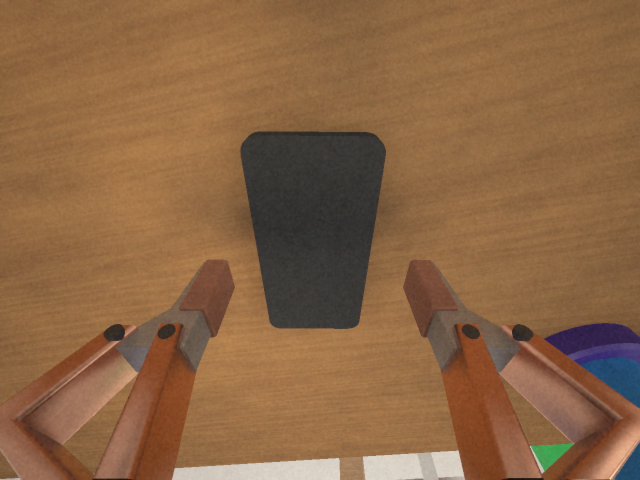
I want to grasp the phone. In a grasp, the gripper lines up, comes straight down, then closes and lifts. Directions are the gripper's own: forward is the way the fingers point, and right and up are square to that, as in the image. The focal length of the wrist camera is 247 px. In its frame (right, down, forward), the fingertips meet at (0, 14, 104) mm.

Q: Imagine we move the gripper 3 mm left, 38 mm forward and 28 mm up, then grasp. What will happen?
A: It's held firmly, and lifts cleanly.

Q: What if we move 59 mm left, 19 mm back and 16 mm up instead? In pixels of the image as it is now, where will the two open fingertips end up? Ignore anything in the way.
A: (20, 277) and (249, 278)

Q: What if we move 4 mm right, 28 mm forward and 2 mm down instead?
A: (255, 238) and (396, 238)
